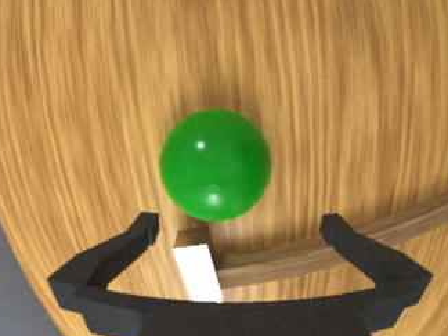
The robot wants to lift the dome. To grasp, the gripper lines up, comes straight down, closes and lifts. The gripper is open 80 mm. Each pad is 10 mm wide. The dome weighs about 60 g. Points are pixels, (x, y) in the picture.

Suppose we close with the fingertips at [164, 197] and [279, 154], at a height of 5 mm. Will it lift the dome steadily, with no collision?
Yes.
